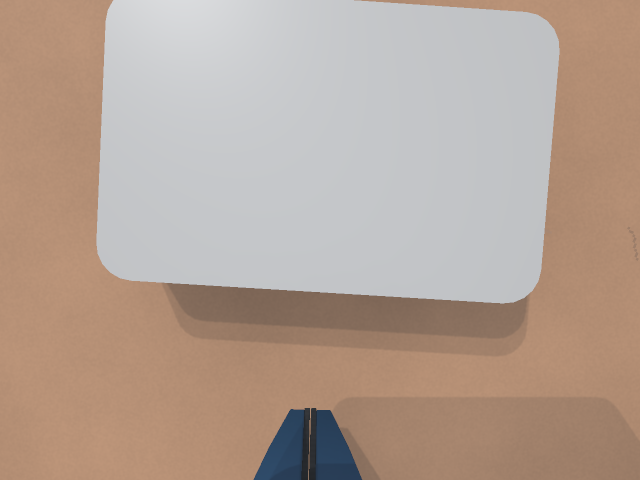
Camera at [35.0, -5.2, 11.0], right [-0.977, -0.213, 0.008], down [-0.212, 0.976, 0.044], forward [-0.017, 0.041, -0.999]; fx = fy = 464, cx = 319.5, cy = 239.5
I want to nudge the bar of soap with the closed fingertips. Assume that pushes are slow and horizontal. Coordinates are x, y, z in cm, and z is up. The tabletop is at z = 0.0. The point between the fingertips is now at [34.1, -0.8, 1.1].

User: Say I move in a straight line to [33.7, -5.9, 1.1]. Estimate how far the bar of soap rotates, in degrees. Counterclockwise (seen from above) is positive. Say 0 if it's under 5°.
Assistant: 18
